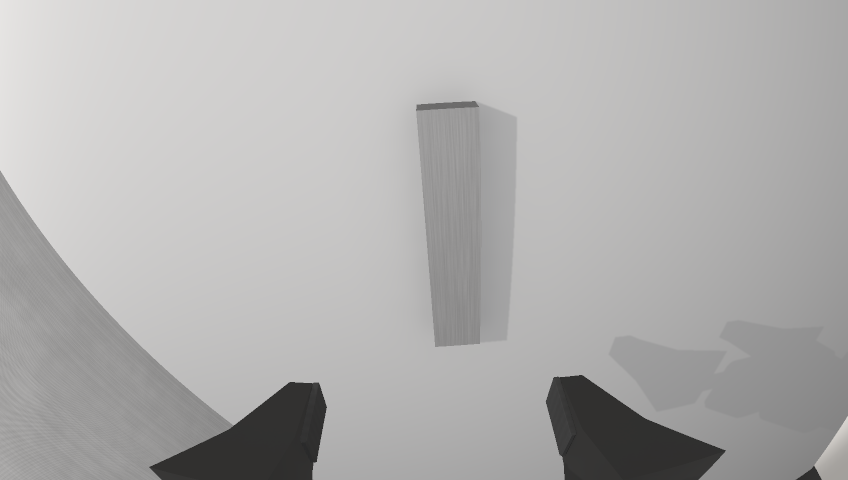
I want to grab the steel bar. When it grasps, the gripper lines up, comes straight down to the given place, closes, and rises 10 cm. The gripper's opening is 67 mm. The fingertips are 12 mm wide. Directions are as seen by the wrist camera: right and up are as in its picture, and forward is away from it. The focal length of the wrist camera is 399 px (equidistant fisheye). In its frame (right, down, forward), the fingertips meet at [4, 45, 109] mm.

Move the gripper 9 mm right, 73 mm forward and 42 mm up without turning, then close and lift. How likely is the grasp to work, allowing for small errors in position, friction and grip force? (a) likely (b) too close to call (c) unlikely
b
